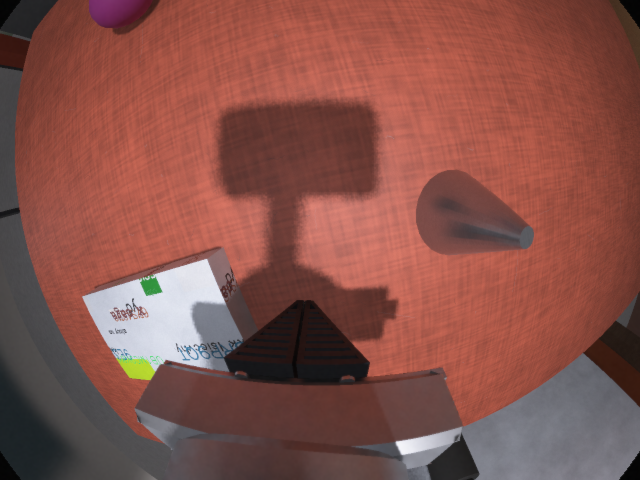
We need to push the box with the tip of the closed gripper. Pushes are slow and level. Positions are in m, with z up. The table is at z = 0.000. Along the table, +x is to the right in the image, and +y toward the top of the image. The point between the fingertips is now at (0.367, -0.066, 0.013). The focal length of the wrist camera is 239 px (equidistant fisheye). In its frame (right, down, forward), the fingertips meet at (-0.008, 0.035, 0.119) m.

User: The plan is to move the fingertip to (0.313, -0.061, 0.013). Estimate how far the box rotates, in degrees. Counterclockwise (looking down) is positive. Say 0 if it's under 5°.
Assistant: 8

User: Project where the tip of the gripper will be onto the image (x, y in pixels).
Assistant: (206, 294)

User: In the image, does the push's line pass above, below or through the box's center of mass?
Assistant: Above it
